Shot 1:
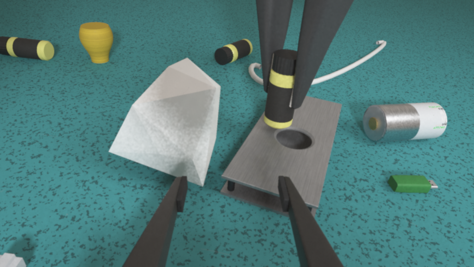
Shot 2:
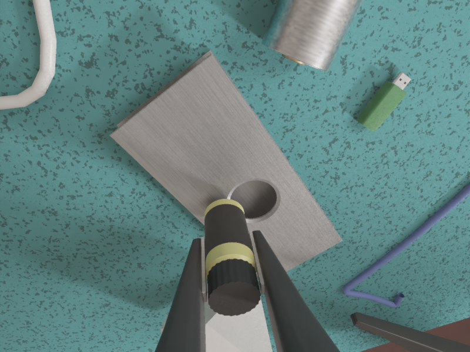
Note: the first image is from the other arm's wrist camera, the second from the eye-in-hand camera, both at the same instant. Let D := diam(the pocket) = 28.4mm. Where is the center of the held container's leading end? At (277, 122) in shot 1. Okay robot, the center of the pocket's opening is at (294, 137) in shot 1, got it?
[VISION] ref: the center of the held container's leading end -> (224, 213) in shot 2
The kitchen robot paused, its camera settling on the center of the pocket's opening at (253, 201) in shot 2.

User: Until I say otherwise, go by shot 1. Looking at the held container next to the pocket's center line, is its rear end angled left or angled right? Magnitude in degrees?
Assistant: 0 deg
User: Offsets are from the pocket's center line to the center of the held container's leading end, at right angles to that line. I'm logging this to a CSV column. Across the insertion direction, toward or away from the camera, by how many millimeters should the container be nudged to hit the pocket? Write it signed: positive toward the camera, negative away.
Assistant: 10.0
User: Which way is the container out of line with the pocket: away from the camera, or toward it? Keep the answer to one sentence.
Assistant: It is out of line away from the camera.
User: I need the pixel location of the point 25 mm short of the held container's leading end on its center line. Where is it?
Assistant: (282, 95)
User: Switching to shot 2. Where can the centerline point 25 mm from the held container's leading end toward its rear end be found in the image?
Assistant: (227, 243)
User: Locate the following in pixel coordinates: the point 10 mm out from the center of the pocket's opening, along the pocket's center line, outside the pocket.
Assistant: (256, 212)
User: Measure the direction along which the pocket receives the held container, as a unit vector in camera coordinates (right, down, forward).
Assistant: [-0.11, -0.50, 0.86]
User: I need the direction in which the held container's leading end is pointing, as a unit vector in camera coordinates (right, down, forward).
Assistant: [-0.11, -0.50, 0.86]
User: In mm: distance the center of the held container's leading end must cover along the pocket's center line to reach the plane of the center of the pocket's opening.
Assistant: 4.6 mm
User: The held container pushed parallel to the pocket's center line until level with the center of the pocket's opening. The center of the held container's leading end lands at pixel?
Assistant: (223, 208)
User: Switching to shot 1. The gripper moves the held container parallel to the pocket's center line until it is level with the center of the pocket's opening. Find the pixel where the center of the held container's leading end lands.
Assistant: (276, 127)
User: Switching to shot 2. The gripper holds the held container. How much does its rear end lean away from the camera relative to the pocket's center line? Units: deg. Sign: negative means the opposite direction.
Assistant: 0
